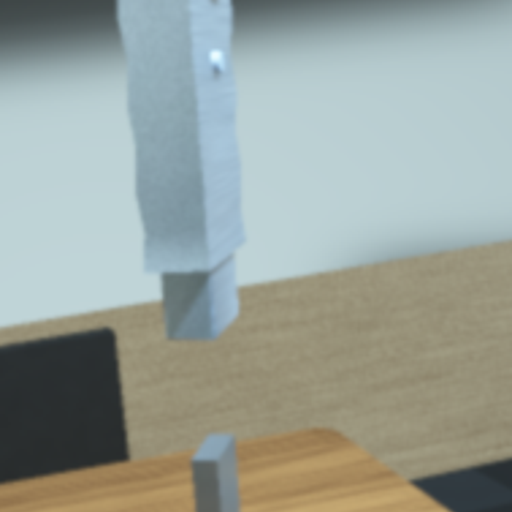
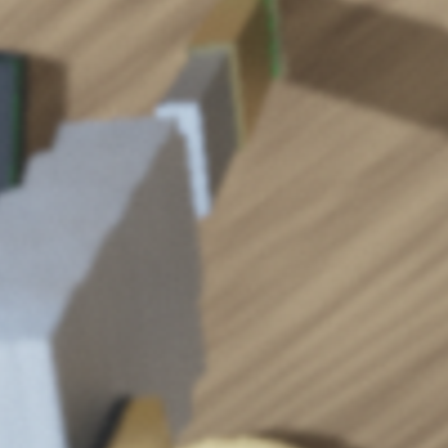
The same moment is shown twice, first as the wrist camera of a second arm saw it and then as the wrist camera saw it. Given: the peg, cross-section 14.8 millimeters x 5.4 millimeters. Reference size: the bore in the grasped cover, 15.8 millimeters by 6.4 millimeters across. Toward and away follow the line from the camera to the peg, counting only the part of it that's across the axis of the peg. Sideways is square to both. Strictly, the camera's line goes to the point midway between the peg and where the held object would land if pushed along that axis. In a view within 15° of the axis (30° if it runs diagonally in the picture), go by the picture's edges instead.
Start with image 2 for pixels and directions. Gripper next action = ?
It's lined up and straight, so guide it straight on.
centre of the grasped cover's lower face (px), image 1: (203, 327)
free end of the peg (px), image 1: (213, 446)
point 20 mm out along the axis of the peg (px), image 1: (205, 352)
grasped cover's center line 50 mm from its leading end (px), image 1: (181, 53)
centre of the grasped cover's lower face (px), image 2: (155, 215)
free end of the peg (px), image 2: (182, 162)
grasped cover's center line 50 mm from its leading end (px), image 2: (71, 374)
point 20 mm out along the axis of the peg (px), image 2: (161, 203)
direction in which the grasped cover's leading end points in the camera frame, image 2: [0.08, -0.39, 0.92]
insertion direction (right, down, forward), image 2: [0.08, -0.39, 0.92]
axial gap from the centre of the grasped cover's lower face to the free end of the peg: 25.0 mm
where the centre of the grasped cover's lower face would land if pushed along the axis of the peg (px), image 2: (182, 162)
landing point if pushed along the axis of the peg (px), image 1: (213, 446)
